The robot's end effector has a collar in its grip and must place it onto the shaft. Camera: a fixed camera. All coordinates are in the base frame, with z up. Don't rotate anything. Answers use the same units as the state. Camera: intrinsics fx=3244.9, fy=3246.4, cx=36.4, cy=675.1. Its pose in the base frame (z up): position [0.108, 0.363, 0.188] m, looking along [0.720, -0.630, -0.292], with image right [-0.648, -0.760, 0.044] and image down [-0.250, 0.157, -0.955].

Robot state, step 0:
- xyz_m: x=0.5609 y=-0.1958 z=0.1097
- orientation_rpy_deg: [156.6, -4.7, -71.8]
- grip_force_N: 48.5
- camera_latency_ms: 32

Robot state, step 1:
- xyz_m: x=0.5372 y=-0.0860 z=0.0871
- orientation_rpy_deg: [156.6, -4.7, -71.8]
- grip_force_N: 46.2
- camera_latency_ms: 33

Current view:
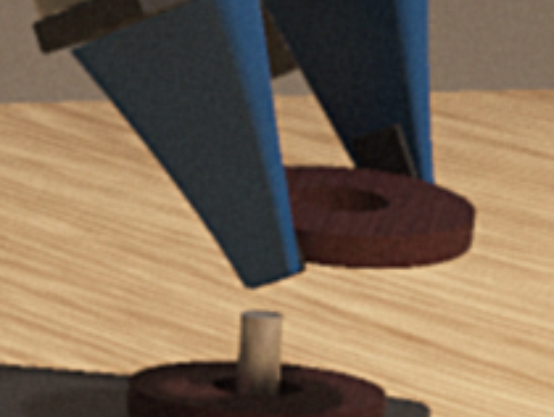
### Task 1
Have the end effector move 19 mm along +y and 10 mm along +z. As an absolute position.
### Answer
x=0.5372 y=-0.0670 z=0.0971
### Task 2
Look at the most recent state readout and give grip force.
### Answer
46.2 N
